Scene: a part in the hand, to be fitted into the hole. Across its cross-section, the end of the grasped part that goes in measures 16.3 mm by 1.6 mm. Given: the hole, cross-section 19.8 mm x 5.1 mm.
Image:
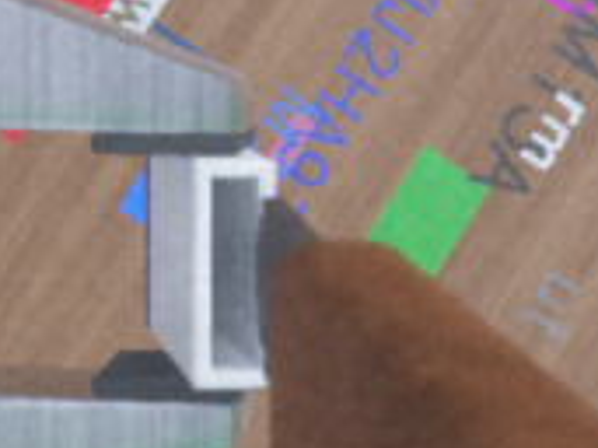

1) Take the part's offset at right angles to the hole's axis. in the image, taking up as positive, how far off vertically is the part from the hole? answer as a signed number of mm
+2 mm
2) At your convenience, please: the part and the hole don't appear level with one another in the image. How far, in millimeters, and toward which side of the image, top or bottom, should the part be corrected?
Toward the bottom, 2 mm
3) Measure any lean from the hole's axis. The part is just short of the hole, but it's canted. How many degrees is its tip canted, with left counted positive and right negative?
-5°
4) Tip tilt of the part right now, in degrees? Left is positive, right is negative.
-5°
